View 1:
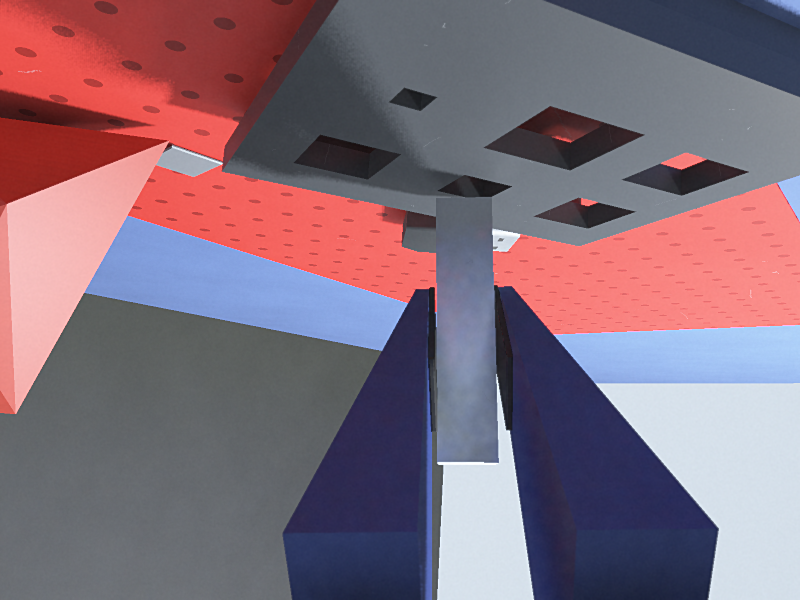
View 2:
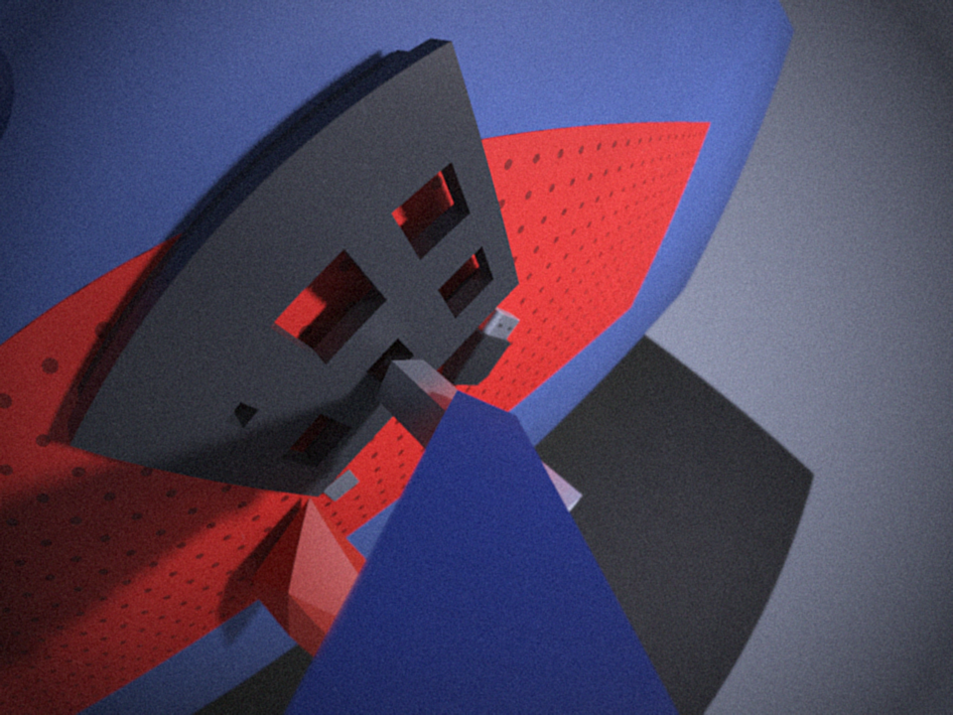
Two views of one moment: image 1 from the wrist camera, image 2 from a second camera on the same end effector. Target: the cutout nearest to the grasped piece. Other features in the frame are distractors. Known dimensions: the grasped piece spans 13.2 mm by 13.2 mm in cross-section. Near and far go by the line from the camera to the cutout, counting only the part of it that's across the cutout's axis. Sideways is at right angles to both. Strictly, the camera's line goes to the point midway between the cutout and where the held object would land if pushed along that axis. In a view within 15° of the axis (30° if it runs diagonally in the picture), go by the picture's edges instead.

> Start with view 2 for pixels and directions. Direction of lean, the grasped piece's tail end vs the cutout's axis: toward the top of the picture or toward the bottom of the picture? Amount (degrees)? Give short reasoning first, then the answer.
Leading end at x=400, y=378
10 mm back along its center line: x=420, y=398
If it were straight, that would be at x=421, y=399
The difference has a component of 0.5 px toward the top of the picture
At about 3.46 px/mm, that's 0.5 / 3.46 = 0.1 mm
Its tail end leans asin(0.1 / 10) = 1° that way, so its leading end points toward the bottom of the picture
=> 1° up

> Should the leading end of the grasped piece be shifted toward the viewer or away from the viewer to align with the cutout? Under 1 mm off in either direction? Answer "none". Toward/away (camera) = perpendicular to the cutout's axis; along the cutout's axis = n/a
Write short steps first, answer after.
View 2: leading end at x=400, y=378, cutout at x=391, y=363
View 1: leading end at x=463, y=207, cutout at x=474, y=188
Let g be the gap along the axis, d the offset away from view 2's camera, and s the offset downward in view 2
s ≈ 1.4 mm
In view 2 it looks 5.2 mm out along the axis: 0.85 g + 0.53 d = 5.2
In view 1 it looks -2.5 mm across the axis (right is positive): -0.55 d - 0.84 s = -2.5
Solving: g = 4.6 mm, d = 2.4 mm
=> Toward

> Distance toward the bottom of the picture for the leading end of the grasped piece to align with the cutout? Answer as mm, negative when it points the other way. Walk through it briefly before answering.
Leading end at x=400, y=378, cutout at x=391, y=363
Gap along the axis ≈ 4.6 mm
Pushed straight in, it lands at x=390, y=369
Its miss has a component of 4.7 px toward the bottom of the picture
Scale that way ≈ 3.29 px/mm
Offset = 4.7 / 3.29 = 1.4 mm
=> -1.4

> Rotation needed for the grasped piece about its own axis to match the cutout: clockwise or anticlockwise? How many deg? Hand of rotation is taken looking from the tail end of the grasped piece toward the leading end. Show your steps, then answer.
Across its leading end, its midline runs from x=392, y=396 to x=408, y=360
Matched to the cutout, that would run from x=385, y=394 to x=414, y=362
So it's rolled about 30° anticlockwise
=> 30° clockwise

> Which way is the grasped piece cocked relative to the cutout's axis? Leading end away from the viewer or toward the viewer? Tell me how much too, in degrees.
5° away

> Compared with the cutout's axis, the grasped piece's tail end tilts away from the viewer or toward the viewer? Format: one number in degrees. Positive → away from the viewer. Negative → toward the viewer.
-5
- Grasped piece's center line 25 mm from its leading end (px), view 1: x=464, y=306
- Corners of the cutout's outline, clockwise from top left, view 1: x=437, y=190, x=464, y=174, x=512, y=186, x=482, y=201
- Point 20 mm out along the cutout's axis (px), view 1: x=470, y=267
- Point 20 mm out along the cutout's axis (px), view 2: x=434, y=405
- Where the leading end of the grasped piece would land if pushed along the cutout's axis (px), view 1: x=464, y=190

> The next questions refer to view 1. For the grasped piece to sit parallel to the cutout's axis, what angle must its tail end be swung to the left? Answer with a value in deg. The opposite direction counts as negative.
3
